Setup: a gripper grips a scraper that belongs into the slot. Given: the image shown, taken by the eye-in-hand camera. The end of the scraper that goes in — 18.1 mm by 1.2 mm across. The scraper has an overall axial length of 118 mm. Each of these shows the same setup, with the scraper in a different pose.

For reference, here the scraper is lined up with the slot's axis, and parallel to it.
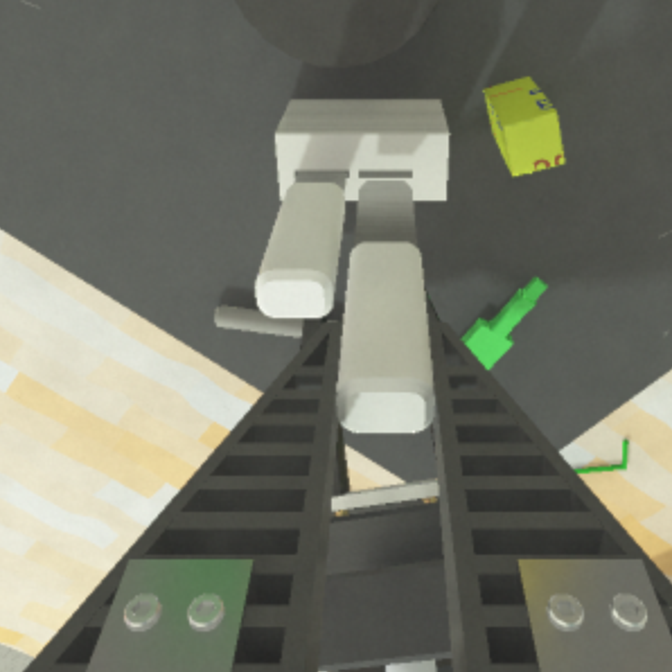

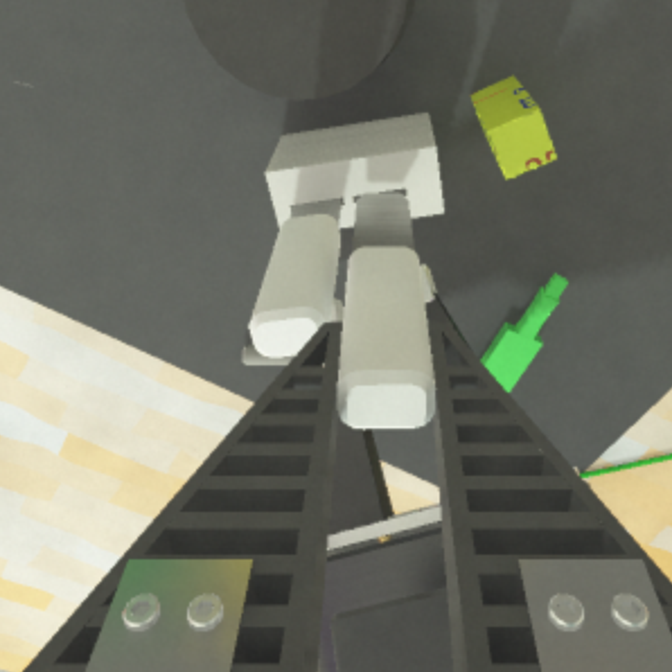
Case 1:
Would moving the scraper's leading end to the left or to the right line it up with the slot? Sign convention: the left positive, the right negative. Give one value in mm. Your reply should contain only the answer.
1
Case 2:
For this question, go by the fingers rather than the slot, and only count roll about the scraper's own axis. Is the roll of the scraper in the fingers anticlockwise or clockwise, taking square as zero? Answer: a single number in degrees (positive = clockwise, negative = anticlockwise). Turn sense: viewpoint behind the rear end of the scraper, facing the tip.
0
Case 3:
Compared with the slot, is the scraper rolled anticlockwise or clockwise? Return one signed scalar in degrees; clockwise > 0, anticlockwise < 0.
9
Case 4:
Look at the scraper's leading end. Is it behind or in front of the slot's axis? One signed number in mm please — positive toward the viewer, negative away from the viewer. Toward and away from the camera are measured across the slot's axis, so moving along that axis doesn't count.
2
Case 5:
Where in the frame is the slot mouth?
(379, 195)
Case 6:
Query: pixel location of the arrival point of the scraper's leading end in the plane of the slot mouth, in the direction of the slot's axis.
(382, 190)

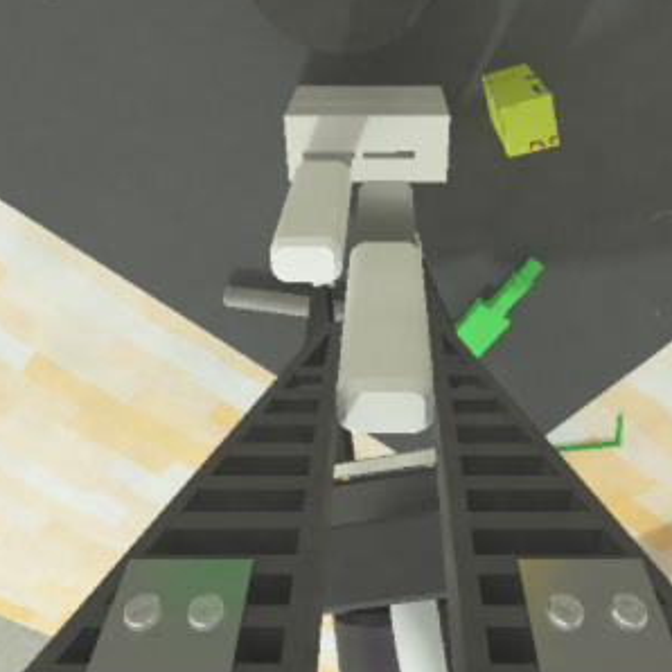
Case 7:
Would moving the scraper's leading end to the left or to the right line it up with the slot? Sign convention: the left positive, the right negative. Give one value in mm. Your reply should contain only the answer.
-1
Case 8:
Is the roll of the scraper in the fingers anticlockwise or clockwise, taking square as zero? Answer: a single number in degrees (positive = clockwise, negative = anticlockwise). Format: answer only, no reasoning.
0
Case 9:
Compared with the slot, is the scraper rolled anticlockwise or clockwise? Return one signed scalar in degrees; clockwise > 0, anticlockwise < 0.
0
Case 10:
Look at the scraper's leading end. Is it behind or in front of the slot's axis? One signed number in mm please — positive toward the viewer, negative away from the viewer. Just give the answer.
-1
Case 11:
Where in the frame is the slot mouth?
(389, 155)
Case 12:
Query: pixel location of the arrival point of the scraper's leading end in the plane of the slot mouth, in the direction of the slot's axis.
(385, 159)

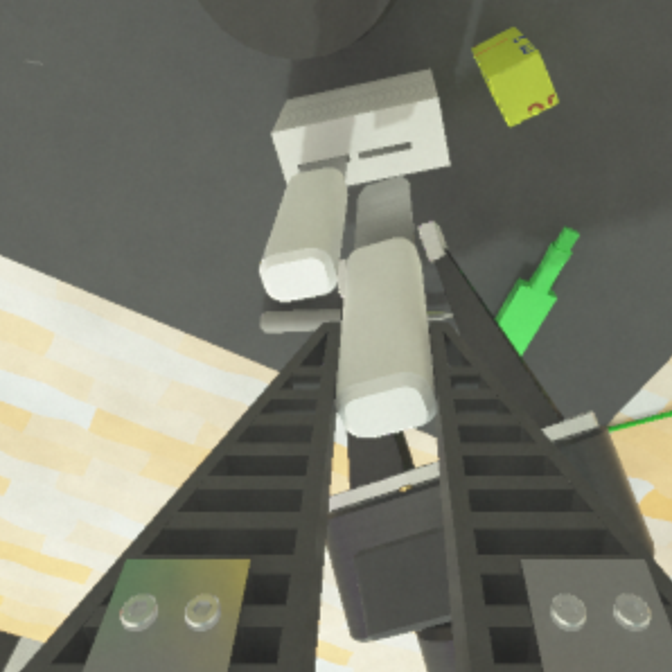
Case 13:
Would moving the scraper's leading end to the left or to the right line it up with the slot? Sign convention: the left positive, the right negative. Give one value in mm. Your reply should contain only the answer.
-1
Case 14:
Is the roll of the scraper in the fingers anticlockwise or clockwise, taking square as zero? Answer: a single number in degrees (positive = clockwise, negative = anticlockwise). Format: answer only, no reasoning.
-18
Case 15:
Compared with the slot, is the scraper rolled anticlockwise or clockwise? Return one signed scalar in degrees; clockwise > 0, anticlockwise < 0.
-6
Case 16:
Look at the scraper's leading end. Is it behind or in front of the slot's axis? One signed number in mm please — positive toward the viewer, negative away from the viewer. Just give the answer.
-7
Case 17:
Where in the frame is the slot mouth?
(385, 150)
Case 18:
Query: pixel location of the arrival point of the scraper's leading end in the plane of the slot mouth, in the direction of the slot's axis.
(383, 167)

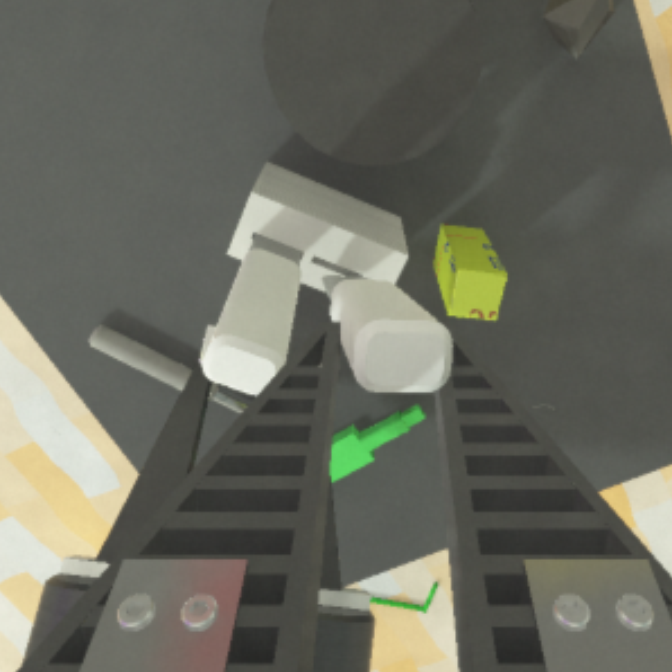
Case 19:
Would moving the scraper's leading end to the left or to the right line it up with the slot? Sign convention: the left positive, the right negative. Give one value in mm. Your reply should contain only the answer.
3
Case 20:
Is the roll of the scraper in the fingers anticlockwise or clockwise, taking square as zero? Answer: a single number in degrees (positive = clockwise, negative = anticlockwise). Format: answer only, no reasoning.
4
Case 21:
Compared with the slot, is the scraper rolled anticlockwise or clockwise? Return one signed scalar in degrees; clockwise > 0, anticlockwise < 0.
-19
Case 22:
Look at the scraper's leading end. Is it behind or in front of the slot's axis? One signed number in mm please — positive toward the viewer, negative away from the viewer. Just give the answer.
-2
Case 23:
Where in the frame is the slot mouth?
(336, 268)
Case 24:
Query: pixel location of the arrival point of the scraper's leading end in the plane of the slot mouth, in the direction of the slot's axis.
(344, 274)

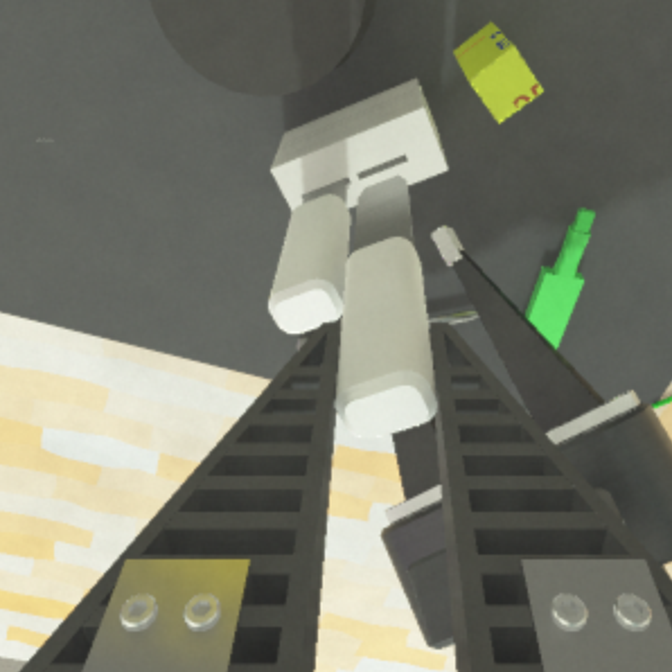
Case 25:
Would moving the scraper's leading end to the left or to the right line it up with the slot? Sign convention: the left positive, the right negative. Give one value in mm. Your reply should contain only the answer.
0
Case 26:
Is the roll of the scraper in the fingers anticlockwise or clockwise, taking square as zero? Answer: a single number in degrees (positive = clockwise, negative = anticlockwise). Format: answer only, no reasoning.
-22
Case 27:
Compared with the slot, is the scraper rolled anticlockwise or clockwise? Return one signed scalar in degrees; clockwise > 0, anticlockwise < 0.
0
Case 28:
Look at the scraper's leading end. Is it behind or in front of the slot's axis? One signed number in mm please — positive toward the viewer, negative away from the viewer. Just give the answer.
0
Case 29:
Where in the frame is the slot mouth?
(382, 167)
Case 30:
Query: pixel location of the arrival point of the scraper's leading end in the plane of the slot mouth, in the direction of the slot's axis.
(381, 167)

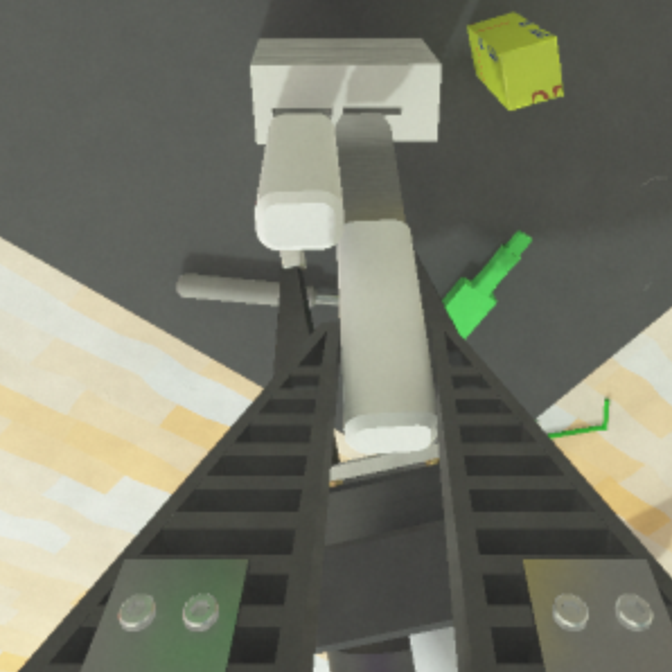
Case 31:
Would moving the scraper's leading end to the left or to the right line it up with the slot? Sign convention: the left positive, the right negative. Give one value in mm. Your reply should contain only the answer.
-4
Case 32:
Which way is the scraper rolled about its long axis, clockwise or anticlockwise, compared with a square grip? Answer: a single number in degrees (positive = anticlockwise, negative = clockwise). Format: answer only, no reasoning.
-1
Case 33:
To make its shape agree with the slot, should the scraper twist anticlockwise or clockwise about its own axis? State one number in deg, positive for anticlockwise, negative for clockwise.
-1
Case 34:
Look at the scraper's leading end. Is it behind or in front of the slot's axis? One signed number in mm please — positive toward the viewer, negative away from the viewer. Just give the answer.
1
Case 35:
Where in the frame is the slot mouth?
(372, 111)
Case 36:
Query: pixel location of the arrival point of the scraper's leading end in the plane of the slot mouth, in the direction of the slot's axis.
(360, 111)

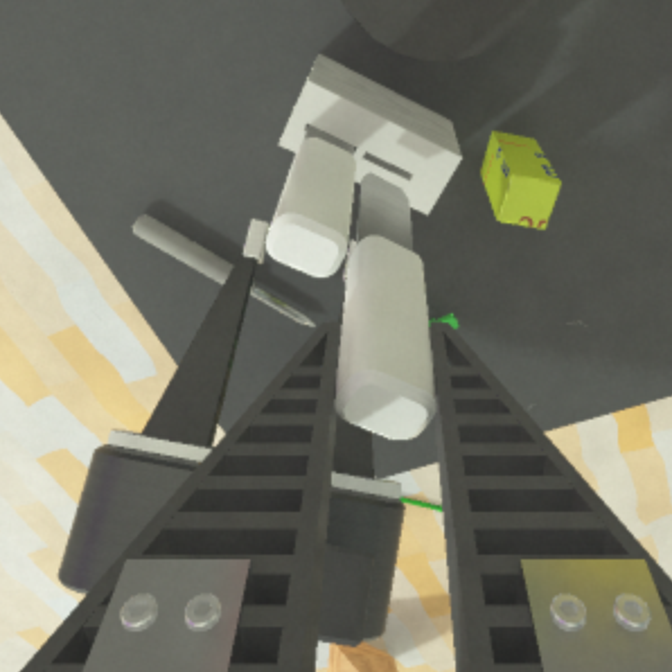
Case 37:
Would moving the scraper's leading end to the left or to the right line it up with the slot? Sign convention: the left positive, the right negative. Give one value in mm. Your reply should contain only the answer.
-1
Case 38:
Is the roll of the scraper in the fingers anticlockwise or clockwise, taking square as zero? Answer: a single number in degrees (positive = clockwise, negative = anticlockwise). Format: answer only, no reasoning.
29
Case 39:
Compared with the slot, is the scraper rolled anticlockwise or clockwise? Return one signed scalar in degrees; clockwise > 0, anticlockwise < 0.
2
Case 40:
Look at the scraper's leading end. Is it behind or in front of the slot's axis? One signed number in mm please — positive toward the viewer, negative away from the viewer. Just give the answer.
-2
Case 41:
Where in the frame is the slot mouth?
(388, 166)
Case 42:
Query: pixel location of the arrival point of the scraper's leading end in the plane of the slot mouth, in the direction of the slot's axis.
(385, 171)
